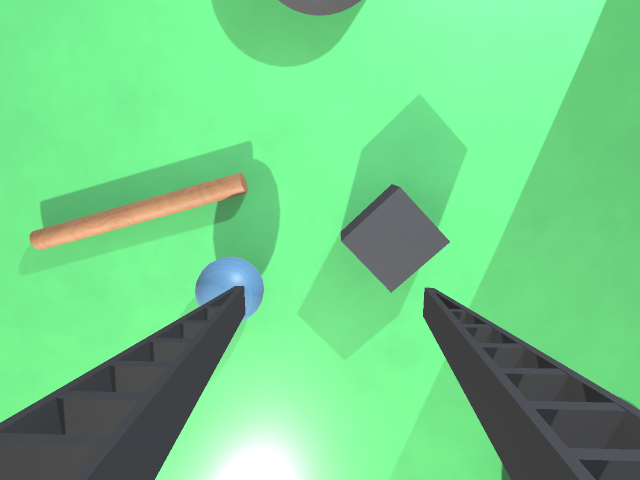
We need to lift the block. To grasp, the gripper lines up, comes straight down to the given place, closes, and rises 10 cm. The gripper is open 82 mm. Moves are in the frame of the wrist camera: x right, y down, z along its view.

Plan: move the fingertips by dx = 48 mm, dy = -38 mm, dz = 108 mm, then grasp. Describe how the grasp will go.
It's held firmly, and lifts cleanly.
